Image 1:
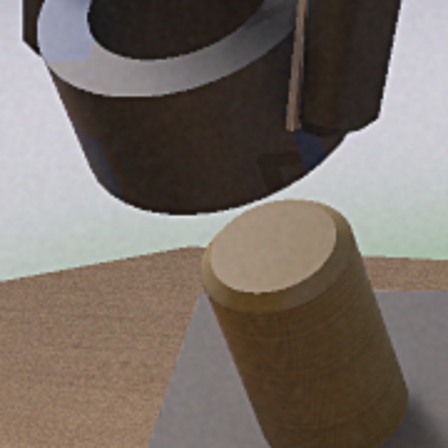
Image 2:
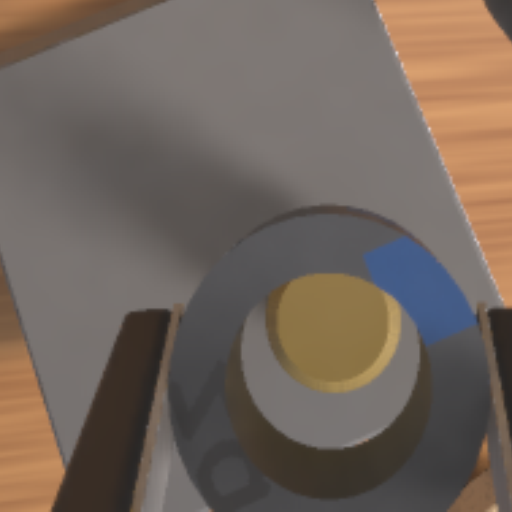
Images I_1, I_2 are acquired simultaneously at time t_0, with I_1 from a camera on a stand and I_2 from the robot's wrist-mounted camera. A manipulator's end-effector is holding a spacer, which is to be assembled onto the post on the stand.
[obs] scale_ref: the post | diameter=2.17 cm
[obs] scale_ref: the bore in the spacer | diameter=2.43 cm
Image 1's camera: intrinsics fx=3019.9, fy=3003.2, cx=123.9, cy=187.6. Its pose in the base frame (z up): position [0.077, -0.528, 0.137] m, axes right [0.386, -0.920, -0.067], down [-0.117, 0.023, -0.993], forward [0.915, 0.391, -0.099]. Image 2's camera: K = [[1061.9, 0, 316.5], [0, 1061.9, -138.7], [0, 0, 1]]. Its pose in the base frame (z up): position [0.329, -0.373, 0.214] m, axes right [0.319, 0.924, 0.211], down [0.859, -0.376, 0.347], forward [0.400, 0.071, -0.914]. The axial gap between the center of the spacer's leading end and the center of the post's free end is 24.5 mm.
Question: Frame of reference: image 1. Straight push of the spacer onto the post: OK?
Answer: Yes. It's lined up and straight, so guide it straight on.
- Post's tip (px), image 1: (272, 245)
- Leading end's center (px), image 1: (224, 115)
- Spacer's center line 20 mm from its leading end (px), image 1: (180, 1)
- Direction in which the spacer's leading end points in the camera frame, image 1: [0.30, 0.71, 0.64]
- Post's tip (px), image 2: (332, 320)
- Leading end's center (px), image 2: (330, 350)
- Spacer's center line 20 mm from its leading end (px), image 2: (328, 381)
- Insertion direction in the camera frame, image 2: [0.03, 0.26, 0.97]
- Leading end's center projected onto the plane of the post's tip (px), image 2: (333, 321)
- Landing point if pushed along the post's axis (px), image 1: (273, 244)
